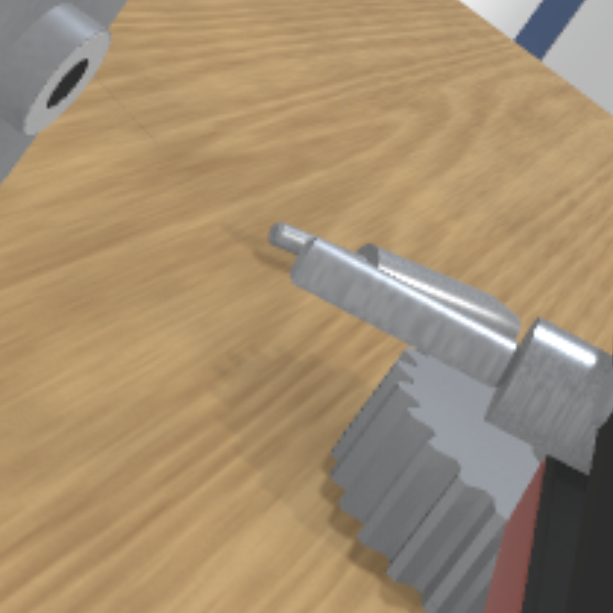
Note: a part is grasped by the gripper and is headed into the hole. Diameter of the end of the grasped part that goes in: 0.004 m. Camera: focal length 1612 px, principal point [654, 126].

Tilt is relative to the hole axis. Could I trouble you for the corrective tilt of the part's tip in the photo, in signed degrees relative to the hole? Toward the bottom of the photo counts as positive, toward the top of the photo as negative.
-7.9°
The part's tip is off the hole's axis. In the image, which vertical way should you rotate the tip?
Up
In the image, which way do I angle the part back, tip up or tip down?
Tip up
